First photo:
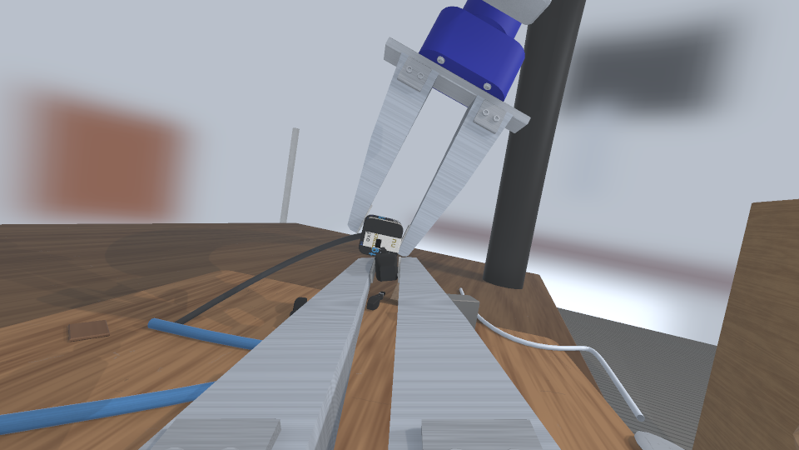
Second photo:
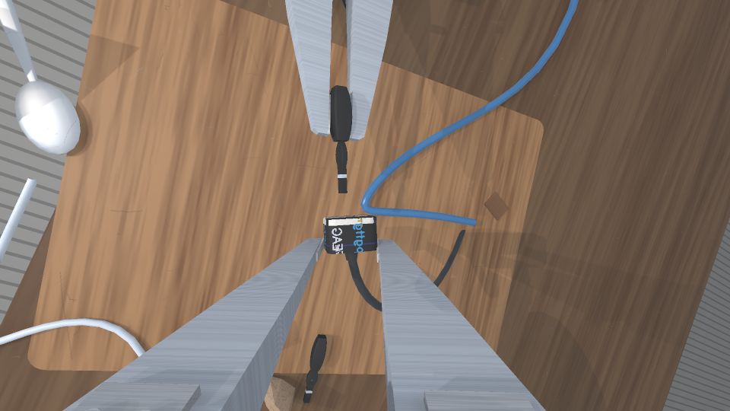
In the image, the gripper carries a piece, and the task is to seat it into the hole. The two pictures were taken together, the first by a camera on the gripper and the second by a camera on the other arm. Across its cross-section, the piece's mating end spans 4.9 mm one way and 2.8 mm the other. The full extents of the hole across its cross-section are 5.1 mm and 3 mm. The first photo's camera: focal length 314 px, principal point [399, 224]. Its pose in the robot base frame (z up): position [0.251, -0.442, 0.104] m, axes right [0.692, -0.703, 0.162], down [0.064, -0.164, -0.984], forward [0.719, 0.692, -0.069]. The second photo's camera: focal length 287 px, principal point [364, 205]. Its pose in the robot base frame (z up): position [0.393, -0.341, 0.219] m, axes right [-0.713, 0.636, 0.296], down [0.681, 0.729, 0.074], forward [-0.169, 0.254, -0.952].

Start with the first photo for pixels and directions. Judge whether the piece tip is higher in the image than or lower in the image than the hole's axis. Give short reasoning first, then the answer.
Tip at [382, 251], hole at [378, 243]
Gap along the axis ≈ 11.8 mm
Pushed straight in, it lands at [382, 246]
Its miss has a component of 3.3 px down in the image
Scale that way ≈ 1.64 px/mm
Offset = 3.3 / 1.64 = 2.0 mm
Final answer: lower
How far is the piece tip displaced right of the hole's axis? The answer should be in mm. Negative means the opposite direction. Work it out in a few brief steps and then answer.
Tip at [382, 251], hole at [378, 243]
Gap along the axis ≈ 11.8 mm
Pushed straight in, it lands at [382, 246]
Its miss has a component of 3.9 px right
Scale that way ≈ 1.68 px/mm
Offset = 3.9 / 1.68 = 2.3 mm
Final answer: +2.3
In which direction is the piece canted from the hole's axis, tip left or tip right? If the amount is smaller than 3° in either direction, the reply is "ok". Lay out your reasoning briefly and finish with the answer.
Tip at [382, 251]
50 mm back along its center line: [387, 272]
If it were straight, that would be at [385, 281]
The difference has a component of 2.6 px right
At about 2.48 px/mm, that's 2.6 / 2.48 = 1.0 mm
Its tail end leans asin(1.0 / 50) = 1° that way, so its tip points left
Final answer: ok
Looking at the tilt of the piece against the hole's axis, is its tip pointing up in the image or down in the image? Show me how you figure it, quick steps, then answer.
Tip at [382, 251]
50 mm back along its center line: [387, 272]
If it were straight, that would be at [385, 281]
The difference has a component of 9.0 px up in the image
At about 2.39 px/mm, that's 9.0 / 2.39 = 3.8 mm
Its tail end leans asin(3.8 / 50) = 4° that way, so its tip points down in the image
Final answer: down
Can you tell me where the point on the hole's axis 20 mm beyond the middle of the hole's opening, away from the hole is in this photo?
[378, 251]
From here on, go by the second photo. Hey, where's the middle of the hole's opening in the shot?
[349, 216]
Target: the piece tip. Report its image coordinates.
[342, 193]
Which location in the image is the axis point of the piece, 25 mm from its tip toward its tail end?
[341, 143]
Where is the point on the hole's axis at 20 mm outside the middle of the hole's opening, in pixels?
[347, 176]
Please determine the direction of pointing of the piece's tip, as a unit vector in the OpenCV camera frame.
[0.03, 1.00, 0.09]
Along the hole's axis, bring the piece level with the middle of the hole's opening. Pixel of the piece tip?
[343, 216]
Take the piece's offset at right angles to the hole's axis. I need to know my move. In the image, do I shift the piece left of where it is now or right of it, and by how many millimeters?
Right of it, 2.9 mm
